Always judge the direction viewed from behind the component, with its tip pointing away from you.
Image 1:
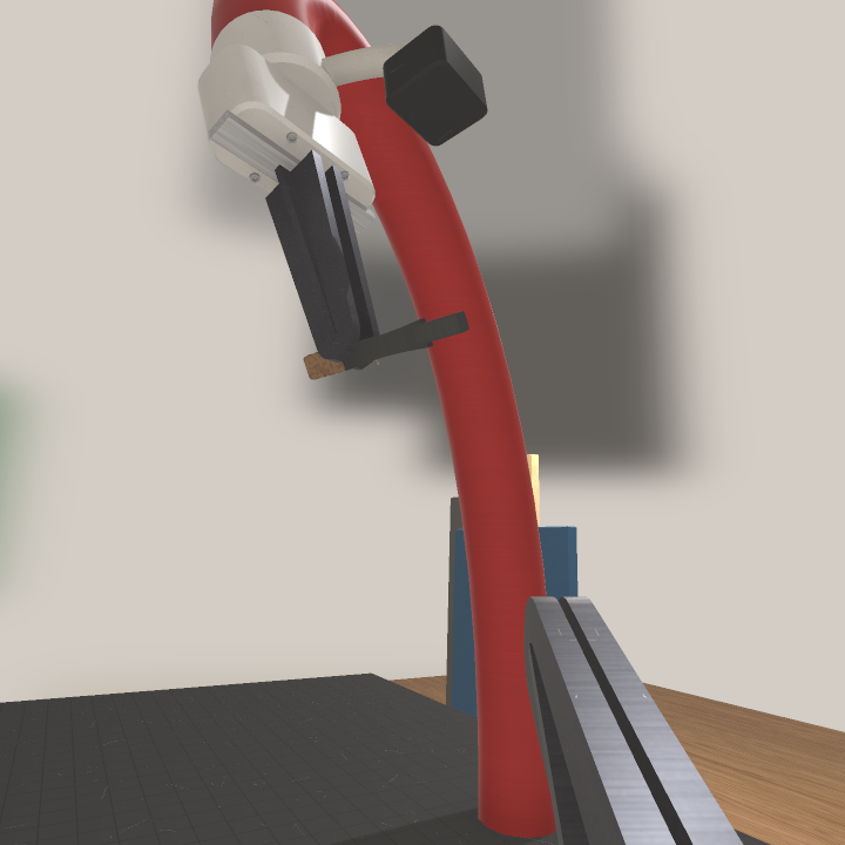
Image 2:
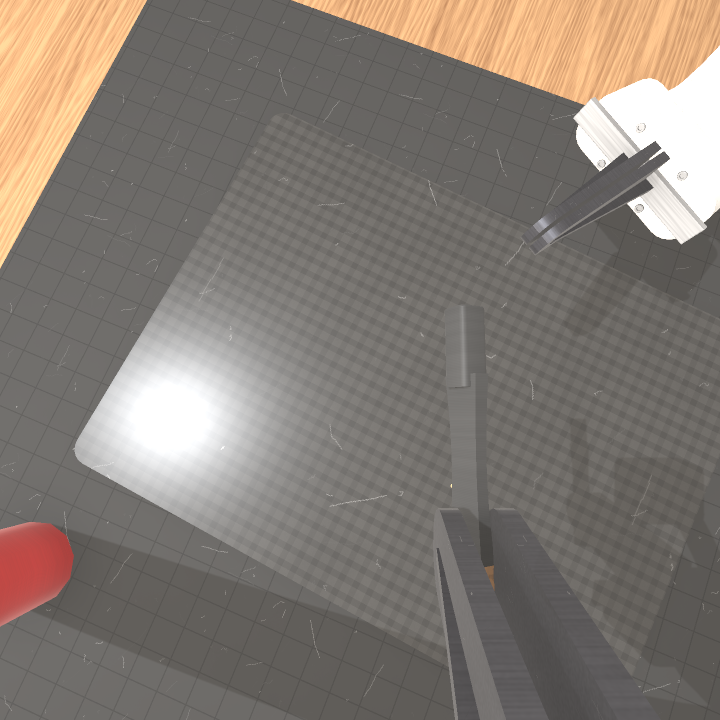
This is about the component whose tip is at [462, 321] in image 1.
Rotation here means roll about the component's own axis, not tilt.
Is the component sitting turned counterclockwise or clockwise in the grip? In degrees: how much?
clockwise, 28°
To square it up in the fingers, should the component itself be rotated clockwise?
no
